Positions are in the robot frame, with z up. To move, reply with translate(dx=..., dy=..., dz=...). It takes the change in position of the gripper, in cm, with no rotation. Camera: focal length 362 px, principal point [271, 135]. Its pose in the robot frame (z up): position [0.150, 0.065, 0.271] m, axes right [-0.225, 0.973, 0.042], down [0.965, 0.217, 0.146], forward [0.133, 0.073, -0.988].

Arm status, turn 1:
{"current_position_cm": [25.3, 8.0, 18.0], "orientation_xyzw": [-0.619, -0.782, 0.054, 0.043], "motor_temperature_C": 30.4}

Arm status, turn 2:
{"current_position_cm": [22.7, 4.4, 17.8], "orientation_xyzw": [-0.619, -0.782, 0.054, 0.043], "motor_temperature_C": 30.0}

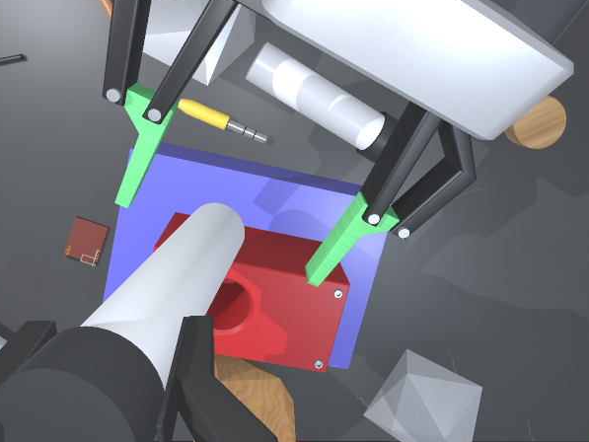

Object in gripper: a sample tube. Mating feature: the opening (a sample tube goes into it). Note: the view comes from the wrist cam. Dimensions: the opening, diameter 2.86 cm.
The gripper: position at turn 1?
[25.3, 8.0, 18.0]
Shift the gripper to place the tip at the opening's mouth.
translate(dx=4.2, dy=1.1, dz=-0.5)
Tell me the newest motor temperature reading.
30.0 C
